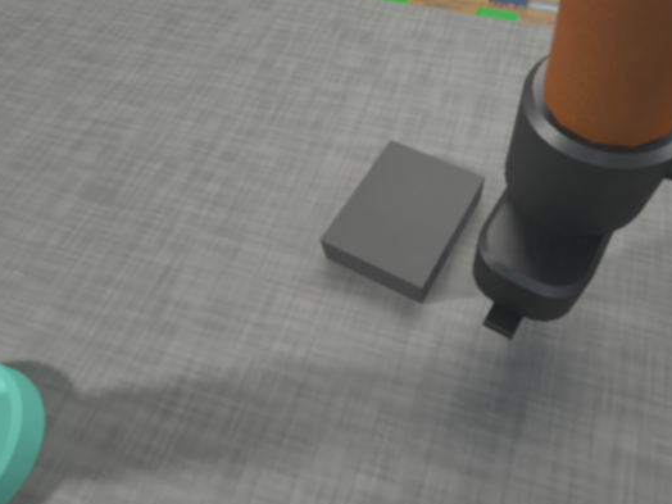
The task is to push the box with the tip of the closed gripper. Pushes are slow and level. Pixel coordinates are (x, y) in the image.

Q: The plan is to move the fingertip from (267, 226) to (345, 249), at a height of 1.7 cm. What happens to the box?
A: It slides, and turns counterclockwise by about 15° (seen from above).
